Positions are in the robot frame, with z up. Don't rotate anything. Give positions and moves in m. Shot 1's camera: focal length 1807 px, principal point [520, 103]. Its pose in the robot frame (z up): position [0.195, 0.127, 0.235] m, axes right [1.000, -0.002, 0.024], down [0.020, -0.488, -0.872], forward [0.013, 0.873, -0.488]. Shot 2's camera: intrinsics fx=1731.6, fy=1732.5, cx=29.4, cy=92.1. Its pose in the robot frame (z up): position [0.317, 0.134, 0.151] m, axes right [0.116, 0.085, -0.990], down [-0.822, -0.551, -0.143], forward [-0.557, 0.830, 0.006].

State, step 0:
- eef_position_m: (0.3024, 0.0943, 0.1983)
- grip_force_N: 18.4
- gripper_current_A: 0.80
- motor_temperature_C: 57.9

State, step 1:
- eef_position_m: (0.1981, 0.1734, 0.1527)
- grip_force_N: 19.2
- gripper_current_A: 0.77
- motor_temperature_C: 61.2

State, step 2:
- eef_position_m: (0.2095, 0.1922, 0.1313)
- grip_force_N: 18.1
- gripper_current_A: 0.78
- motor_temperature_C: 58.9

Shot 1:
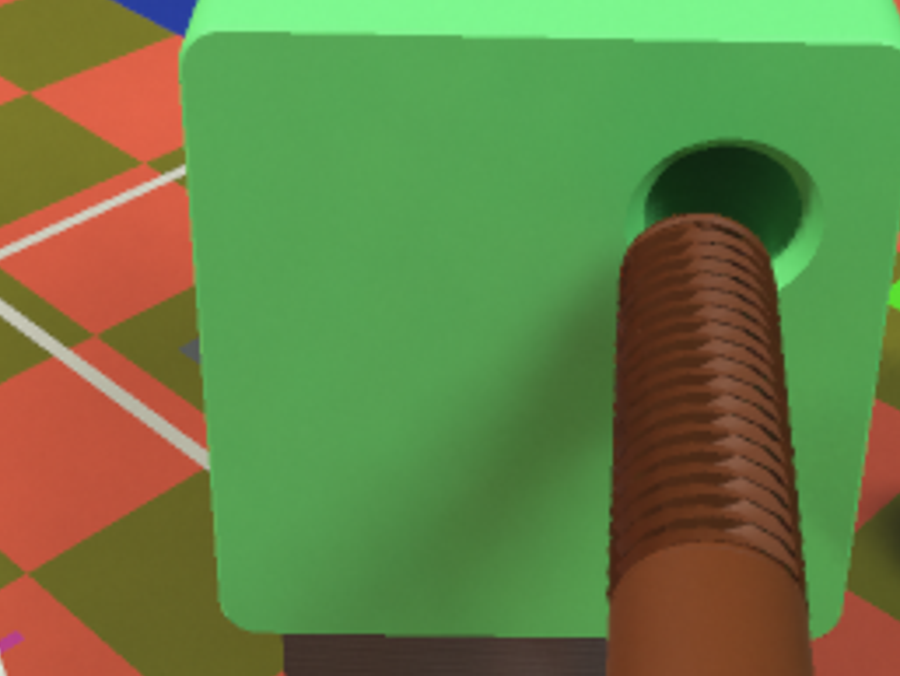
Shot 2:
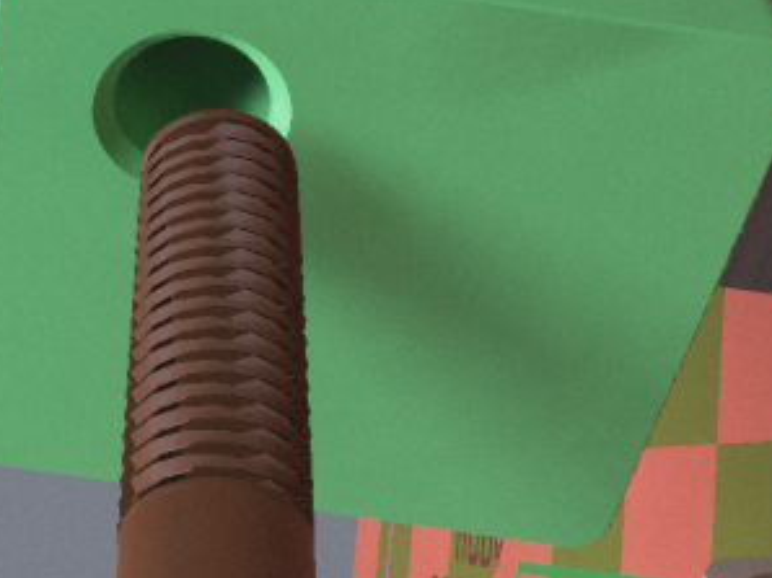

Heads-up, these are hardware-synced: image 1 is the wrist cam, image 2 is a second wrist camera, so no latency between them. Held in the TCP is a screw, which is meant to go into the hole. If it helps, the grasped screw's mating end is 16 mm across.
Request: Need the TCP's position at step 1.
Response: (0.1981, 0.1734, 0.1527)
